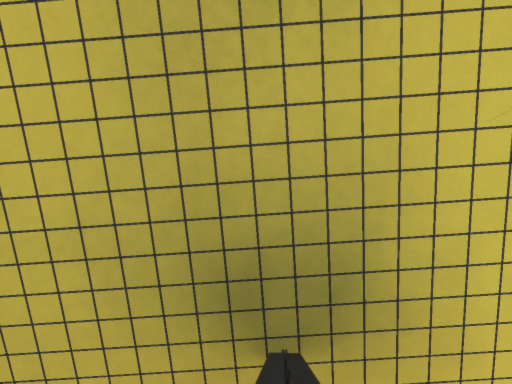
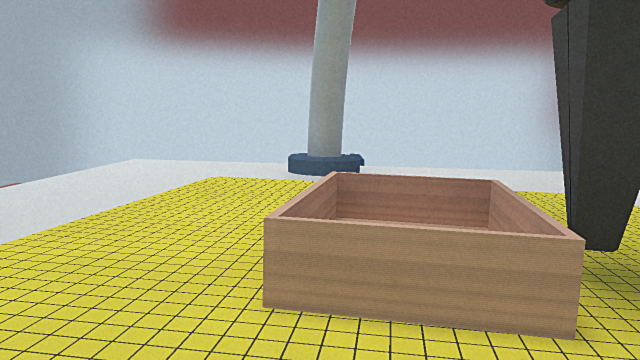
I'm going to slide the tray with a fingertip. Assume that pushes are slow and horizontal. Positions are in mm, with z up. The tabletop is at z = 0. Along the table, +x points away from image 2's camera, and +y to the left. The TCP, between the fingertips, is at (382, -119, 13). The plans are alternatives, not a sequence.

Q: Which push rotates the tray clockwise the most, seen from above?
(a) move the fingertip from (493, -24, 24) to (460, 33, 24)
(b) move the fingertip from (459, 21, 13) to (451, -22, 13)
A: (b)

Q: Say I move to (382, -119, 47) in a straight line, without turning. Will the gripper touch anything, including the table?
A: No

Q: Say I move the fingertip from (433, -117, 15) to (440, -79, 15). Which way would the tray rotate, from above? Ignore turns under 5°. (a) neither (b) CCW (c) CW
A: b
